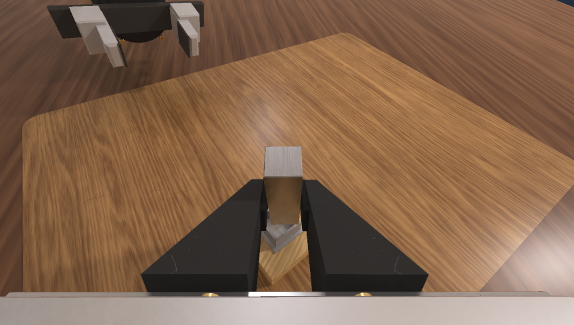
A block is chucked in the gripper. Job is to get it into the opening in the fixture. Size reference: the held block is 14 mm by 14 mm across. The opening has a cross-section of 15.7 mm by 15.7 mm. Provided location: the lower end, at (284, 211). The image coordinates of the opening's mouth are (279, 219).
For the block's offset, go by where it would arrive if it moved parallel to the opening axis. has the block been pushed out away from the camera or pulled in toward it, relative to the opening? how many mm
pulled in toward the camera, 1.9 mm
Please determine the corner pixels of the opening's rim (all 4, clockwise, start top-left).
(259, 217), (281, 202), (298, 221), (276, 238)
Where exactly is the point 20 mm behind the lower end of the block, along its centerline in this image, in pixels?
(284, 193)
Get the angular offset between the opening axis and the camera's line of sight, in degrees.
27
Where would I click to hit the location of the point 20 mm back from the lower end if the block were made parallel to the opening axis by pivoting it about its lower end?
(286, 190)
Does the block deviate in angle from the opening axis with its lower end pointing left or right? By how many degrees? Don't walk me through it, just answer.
3° right
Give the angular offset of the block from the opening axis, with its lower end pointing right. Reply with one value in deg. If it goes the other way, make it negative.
3
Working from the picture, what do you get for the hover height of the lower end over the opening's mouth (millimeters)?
12.6
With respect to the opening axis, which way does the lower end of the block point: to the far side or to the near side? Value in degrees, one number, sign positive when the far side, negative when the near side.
4
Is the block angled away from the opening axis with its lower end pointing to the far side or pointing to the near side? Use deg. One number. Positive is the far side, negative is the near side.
4
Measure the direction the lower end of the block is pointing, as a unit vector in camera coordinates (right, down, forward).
[0.01, 0.58, 0.82]
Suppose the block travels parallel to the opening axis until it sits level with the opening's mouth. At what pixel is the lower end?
(284, 222)
